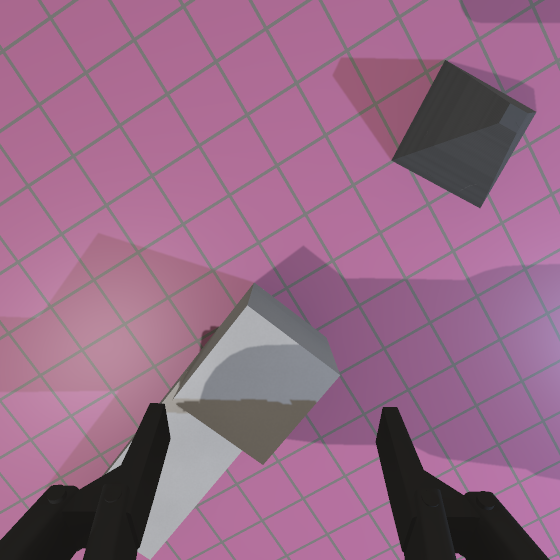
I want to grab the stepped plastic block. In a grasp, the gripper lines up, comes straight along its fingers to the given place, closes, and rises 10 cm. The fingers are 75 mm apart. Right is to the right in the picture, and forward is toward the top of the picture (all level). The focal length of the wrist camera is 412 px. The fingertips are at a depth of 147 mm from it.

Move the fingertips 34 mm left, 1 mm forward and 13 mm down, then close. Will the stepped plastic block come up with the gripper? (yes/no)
no
